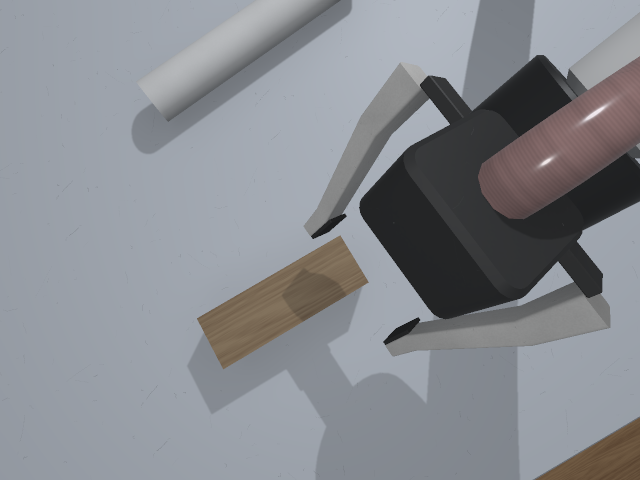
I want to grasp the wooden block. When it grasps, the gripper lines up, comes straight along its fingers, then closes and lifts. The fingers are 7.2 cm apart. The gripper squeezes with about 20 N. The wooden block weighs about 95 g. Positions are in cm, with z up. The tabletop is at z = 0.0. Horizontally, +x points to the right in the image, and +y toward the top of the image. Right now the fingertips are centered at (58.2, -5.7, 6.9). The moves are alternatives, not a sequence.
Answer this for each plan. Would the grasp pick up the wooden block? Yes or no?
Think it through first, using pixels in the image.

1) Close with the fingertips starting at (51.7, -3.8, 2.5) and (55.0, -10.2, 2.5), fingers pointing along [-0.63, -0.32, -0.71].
Open fingertips: (259, 261) and (302, 352)
Their height above the table: 2.5 cm
Way in: clear.
The fingers overlap it by 2.4 cm from their tips.
Width at the pads: 3.9 cm
Once gripped, the pads press on it head-on.
Weight: about 95 g
Center of mass: (285, 300)
The pads can hold that.
Answer: Yes

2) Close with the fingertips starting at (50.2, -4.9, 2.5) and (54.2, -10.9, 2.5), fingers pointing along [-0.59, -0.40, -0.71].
Open fingertips: (237, 277) and (292, 362)
Their height above the table: 2.5 cm
Way in: clear.
The fingers overlap it by 2.4 cm from their tips.
Width at the pads: 3.8 cm
Once gripped, the pads press on it head-on.
Weight: about 95 g
Center of mass: (285, 300)
The pads can hold that.
Answer: Yes
